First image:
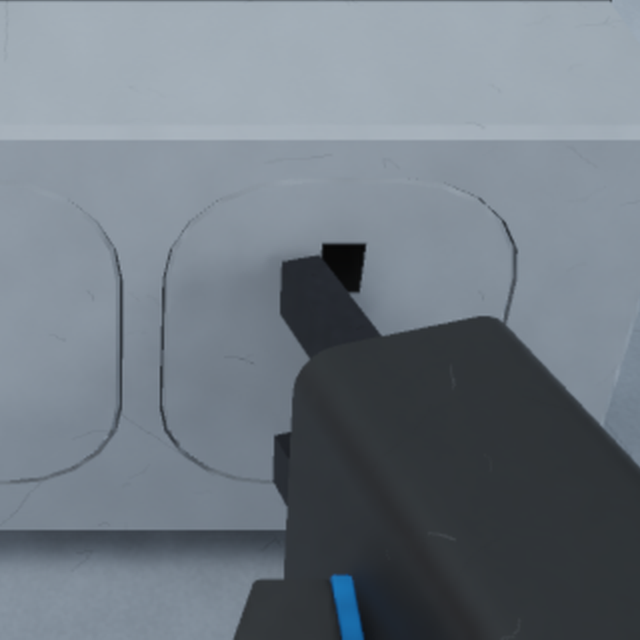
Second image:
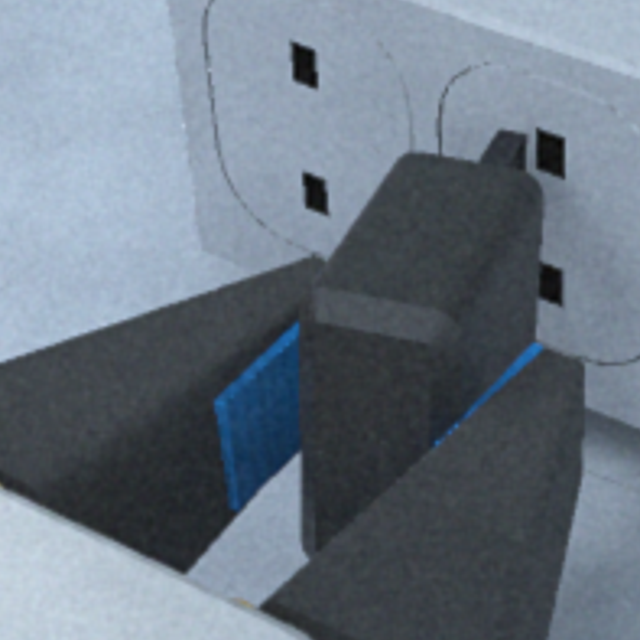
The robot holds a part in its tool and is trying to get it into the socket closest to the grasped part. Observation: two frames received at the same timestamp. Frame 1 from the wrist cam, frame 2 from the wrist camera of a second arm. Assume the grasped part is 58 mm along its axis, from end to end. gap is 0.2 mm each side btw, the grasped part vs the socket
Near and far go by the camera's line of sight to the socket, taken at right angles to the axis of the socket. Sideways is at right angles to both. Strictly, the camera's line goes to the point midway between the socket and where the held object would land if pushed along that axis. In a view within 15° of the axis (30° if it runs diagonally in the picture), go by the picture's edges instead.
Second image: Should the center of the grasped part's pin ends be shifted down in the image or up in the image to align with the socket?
Down
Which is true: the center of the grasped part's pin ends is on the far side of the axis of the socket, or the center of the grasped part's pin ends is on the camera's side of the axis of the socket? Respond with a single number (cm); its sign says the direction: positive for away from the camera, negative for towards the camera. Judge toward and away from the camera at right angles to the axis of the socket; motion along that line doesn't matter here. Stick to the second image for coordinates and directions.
0.26
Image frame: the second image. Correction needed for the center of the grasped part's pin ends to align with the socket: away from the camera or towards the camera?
Towards
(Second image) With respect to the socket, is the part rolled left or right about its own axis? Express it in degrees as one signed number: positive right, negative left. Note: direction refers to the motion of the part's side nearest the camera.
0
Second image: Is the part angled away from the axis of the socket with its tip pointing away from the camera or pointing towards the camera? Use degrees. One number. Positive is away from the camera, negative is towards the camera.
16
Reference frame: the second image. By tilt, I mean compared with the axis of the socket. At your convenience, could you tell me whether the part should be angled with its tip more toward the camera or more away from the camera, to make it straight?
Toward
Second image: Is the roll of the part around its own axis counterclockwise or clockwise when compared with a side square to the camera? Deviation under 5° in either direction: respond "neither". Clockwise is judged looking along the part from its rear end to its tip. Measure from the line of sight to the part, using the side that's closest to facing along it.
Counterclockwise
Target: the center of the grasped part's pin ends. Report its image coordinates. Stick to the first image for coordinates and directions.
(292, 369)
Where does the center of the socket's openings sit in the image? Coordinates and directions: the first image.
(331, 345)
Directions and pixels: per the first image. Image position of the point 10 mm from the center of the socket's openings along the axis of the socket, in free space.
(346, 419)
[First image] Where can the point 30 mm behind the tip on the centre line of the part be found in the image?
(439, 597)
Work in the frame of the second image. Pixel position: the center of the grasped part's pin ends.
(509, 223)
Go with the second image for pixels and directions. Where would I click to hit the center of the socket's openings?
(550, 220)
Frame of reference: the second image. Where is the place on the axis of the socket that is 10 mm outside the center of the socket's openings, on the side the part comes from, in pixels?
(511, 259)
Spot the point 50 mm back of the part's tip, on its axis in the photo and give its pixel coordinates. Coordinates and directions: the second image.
(393, 421)
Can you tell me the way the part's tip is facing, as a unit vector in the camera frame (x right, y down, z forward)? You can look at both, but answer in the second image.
[0.31, -0.59, 0.74]
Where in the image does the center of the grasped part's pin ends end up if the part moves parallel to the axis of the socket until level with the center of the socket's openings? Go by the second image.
(522, 210)
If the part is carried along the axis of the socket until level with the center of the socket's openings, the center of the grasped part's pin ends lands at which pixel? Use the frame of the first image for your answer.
(288, 345)
